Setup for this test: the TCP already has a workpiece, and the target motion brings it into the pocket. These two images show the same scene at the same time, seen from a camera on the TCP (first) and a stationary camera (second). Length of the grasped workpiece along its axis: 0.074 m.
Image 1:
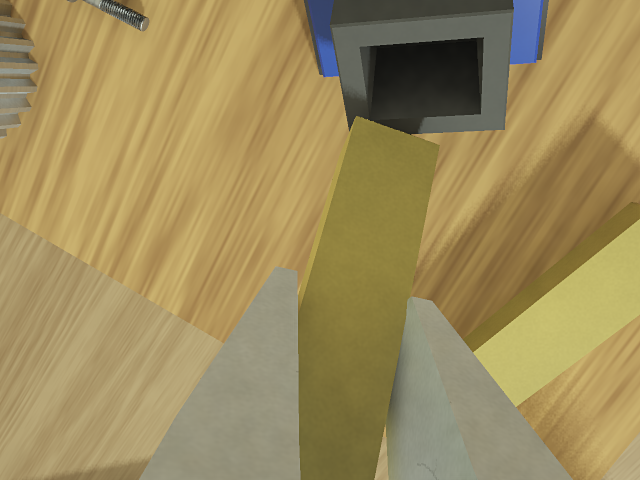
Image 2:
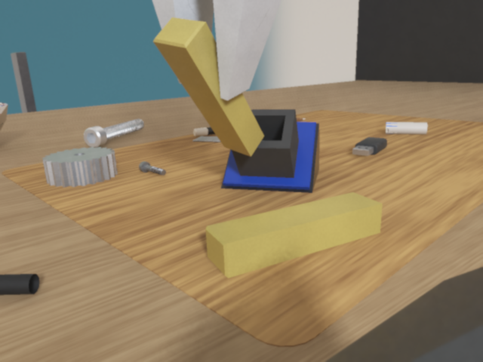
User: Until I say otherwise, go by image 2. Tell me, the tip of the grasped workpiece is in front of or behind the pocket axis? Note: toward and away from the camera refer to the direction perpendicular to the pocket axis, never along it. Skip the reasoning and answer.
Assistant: in front

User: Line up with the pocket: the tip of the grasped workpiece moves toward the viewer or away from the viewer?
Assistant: away

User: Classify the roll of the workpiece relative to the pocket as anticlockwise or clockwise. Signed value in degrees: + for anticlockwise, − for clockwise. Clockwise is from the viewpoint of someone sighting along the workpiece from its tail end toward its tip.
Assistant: -24

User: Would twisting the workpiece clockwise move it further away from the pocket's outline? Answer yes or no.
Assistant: Yes

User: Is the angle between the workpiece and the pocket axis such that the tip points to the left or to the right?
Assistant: right

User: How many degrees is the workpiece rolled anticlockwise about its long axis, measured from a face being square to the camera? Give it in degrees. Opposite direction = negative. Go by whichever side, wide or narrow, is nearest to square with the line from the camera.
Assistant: 33

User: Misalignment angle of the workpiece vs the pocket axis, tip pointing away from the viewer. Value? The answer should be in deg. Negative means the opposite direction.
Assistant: 1

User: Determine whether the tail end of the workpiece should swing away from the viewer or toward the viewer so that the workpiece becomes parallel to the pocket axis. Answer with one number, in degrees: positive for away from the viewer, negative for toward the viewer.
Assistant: 1

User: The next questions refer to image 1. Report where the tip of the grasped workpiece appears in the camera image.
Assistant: (388, 147)

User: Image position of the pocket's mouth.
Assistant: (422, 81)

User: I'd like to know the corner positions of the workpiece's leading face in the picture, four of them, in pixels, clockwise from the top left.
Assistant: (359, 116), (434, 143), (414, 174), (345, 150)

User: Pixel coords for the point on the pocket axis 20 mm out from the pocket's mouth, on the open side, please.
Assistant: (420, 156)

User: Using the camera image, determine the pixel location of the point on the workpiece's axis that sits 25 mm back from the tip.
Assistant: (363, 248)

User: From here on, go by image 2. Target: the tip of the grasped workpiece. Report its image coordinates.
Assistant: (244, 142)

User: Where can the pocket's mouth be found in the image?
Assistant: (263, 127)

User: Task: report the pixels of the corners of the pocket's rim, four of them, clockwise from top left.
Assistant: (246, 115), (285, 115), (281, 140), (240, 140)

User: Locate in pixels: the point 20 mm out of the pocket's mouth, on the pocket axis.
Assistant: (257, 101)

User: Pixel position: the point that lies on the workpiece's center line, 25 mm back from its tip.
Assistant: (226, 112)

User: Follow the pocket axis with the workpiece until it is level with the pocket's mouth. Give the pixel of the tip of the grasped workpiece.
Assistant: (245, 146)

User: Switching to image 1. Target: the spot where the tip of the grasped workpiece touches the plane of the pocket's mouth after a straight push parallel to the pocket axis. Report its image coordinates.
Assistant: (389, 135)
